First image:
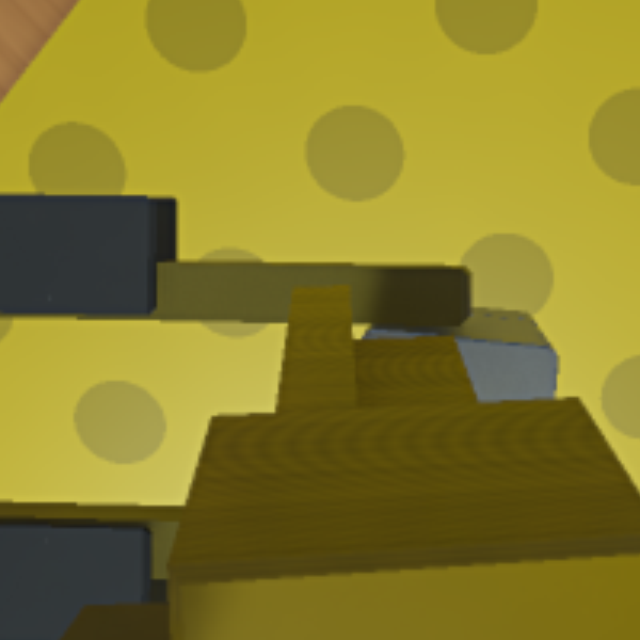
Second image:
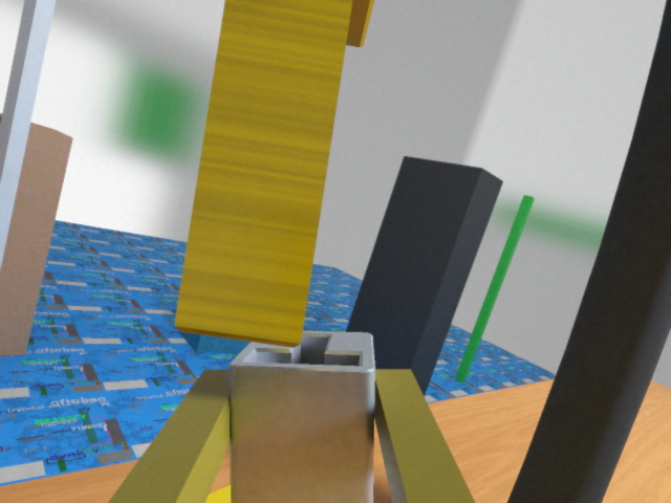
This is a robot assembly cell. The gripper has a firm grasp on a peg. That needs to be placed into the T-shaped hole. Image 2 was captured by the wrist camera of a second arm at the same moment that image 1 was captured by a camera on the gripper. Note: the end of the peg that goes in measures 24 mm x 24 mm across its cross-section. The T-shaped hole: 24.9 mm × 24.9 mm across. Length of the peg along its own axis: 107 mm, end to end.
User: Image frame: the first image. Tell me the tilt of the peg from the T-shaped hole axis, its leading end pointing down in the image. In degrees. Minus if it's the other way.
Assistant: -8
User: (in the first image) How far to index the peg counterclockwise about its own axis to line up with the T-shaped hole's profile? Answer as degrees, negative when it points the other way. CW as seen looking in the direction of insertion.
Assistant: -7
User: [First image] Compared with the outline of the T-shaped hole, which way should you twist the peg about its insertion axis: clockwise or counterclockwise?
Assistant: Twist it clockwise.
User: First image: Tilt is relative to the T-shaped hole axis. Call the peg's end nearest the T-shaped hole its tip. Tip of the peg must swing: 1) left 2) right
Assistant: 2
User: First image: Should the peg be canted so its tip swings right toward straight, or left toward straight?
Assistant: Right
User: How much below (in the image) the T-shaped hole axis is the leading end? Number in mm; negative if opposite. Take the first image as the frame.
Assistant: -13.3
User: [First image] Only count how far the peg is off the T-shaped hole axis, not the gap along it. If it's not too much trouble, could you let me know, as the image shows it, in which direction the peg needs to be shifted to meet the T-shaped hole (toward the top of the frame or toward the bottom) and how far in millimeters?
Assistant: Toward the bottom of the frame, 13.3 mm
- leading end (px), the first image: (375, 359)
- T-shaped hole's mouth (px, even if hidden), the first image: (451, 437)
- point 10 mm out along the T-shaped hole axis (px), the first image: (451, 450)
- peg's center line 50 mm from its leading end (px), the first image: (390, 479)
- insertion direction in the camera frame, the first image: [-0.03, 0.01, 1.00]
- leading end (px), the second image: (246, 330)
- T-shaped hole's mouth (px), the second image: (309, 346)
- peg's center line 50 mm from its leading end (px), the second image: (281, 105)
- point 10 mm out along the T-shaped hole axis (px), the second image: (309, 306)
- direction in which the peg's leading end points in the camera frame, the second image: [-0.15, 0.99, -0.02]
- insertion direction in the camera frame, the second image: [-0.01, 1.00, 0.08]
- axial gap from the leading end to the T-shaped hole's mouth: 6.9 mm
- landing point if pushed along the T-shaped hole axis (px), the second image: (246, 361)
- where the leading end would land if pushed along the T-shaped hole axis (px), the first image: (377, 353)
